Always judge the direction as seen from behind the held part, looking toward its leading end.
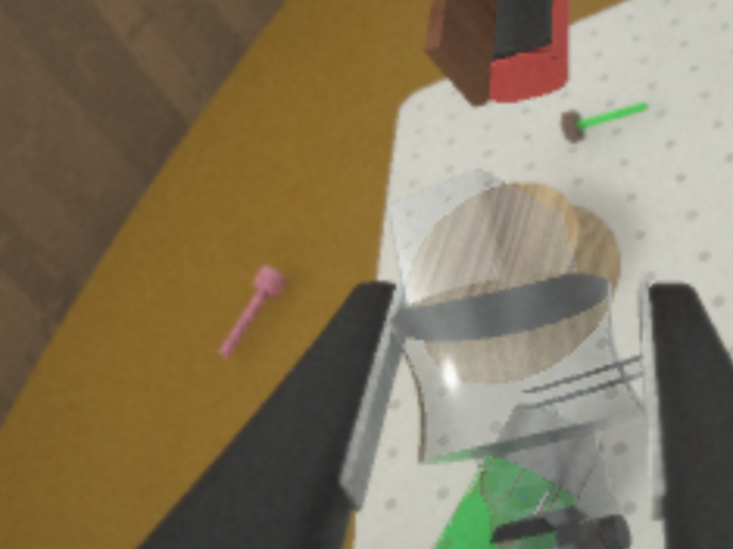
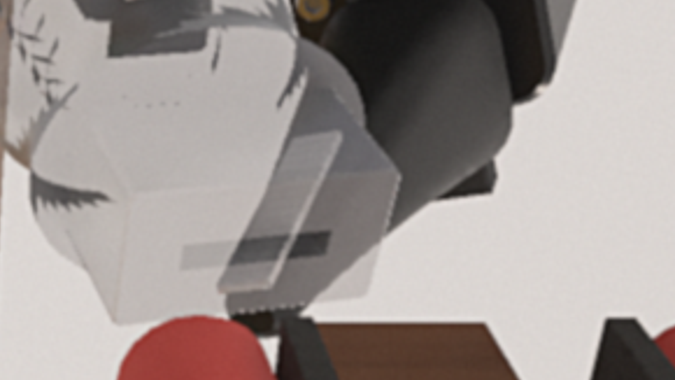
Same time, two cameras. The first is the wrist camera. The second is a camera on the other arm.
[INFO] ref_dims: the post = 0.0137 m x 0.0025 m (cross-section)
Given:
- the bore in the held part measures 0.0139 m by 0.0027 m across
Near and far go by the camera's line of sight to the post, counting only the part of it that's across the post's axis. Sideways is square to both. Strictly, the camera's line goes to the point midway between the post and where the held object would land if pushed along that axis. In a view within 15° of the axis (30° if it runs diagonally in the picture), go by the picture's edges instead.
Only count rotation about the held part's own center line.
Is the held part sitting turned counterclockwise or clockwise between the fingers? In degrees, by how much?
21° counterclockwise
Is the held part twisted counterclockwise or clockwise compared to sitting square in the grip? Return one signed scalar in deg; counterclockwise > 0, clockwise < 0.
21
